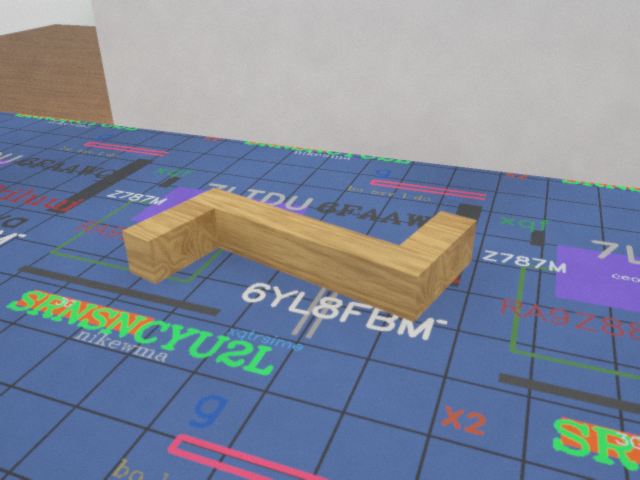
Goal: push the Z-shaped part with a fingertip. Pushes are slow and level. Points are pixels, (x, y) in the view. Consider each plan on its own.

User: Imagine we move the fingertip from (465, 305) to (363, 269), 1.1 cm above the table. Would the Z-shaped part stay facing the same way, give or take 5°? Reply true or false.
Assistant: true

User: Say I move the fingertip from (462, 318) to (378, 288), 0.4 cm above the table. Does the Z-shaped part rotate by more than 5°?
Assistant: No

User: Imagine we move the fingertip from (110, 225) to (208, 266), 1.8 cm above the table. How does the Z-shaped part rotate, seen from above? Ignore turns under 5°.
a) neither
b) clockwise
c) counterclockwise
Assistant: c

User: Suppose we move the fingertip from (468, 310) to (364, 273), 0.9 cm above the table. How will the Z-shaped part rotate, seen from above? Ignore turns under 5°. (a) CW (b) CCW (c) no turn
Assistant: c

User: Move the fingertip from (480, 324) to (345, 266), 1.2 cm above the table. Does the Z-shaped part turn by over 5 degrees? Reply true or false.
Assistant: false

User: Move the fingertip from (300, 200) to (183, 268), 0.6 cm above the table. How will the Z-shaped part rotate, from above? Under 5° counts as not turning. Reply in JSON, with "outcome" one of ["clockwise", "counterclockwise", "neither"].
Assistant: {"outcome": "counterclockwise"}

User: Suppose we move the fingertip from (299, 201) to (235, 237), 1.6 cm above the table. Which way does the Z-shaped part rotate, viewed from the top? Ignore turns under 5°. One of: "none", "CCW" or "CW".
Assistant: CCW

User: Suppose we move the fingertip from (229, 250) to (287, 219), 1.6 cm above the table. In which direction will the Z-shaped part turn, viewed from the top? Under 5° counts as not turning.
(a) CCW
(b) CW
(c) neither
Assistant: b

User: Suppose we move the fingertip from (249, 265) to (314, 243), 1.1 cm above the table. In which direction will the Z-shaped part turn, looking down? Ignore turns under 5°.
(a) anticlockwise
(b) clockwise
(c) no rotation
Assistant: c
